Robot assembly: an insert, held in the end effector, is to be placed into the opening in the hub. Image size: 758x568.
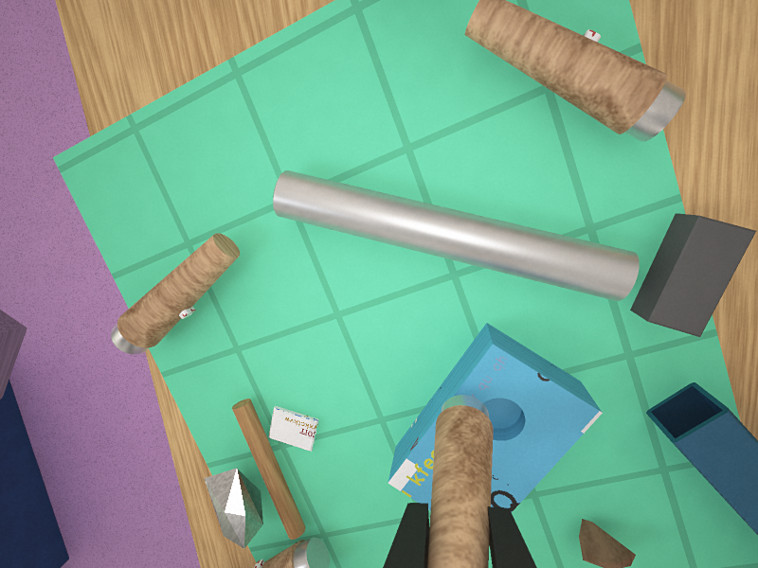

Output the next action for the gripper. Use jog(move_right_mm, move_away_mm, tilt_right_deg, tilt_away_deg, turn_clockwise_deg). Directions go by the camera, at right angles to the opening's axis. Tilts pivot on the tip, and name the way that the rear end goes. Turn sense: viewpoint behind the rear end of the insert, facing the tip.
jog(11.6, 4.3, 5, -9, 0)
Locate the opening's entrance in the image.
[500, 419]
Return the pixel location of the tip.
[464, 413]
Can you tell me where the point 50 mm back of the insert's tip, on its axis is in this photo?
[457, 556]
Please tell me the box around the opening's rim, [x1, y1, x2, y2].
[475, 397, 525, 440]
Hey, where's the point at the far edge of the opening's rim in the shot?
[503, 440]
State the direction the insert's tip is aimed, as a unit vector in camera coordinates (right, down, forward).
[0.23, -0.37, 0.90]
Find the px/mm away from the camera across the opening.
2.6
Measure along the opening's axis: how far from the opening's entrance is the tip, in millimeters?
1.5 mm
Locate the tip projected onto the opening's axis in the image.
[500, 422]
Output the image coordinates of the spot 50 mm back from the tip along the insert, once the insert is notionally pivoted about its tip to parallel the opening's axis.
[472, 532]
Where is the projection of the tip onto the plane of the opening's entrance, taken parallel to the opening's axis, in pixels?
[464, 410]
